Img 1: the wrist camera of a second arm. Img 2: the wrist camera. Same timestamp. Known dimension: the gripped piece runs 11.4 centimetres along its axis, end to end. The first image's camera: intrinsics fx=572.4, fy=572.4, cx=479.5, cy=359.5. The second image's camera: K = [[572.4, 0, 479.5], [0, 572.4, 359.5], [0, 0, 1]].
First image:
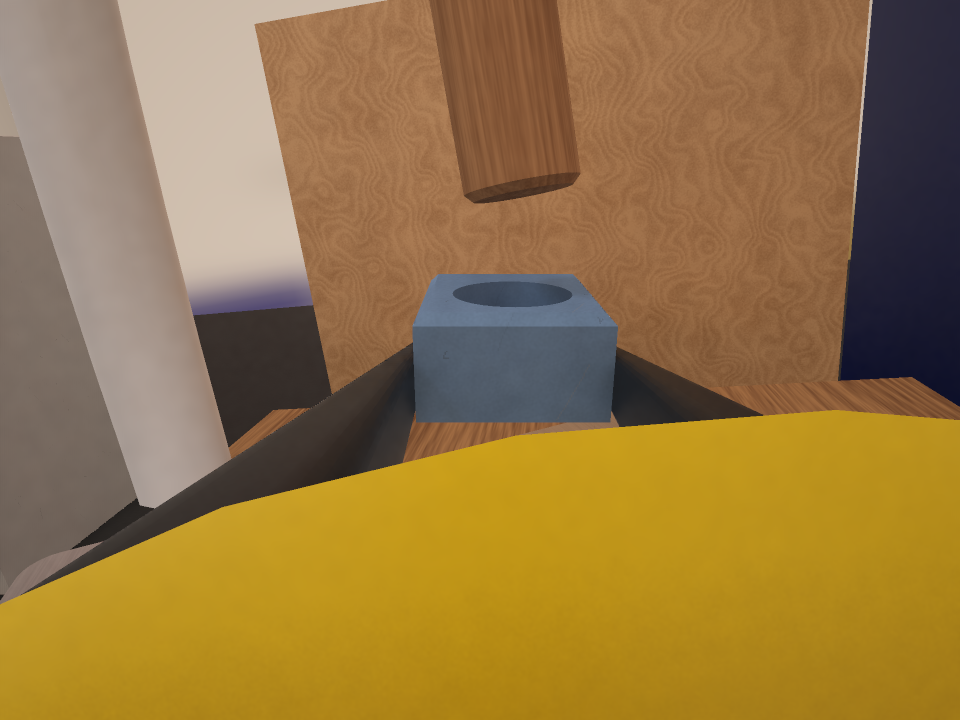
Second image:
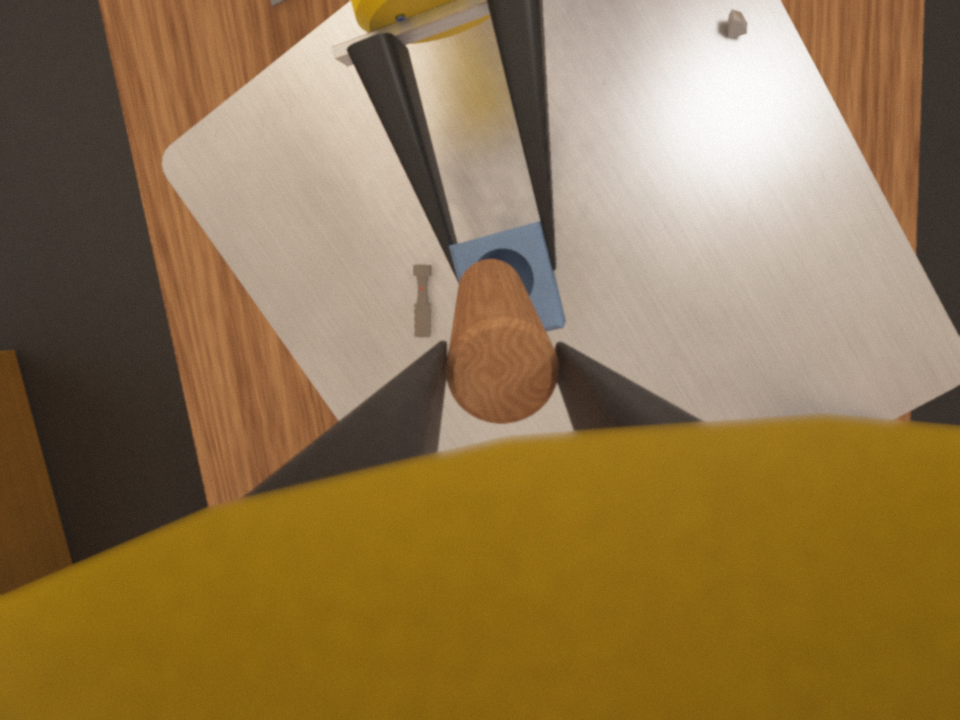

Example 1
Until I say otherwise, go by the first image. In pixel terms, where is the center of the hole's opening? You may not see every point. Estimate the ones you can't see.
(512, 293)
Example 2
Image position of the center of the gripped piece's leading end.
(523, 193)
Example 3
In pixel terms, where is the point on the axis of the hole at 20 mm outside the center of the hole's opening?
(513, 211)
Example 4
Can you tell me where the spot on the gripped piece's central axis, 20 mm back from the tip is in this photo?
(509, 107)
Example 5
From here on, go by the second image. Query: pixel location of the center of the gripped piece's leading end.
(490, 291)
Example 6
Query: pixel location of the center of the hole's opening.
(502, 280)
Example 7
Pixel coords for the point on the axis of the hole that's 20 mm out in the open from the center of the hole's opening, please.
(495, 283)
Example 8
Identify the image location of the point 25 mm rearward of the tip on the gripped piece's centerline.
(491, 302)
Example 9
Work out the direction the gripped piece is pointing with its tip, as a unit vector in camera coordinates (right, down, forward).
[-0.01, -0.30, 0.96]
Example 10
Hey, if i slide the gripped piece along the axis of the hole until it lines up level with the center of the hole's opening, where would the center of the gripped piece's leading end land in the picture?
(499, 286)
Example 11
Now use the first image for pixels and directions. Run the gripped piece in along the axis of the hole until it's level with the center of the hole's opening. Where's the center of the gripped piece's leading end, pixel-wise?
(520, 291)
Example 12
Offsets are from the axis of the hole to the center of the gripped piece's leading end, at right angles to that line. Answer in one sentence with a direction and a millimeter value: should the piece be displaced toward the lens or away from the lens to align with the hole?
It should be displaced 2.5 mm toward the lens.
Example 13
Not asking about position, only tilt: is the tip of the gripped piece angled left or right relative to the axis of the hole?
Right
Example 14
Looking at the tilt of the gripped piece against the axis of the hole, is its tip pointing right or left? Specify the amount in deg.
10.6° right
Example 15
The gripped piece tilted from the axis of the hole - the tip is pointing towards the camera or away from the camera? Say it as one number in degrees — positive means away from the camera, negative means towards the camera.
-7.1
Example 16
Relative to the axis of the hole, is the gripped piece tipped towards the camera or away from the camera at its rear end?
Away
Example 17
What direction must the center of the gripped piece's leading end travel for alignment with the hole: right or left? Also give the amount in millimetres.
2.1 mm left
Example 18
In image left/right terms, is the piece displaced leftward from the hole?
No
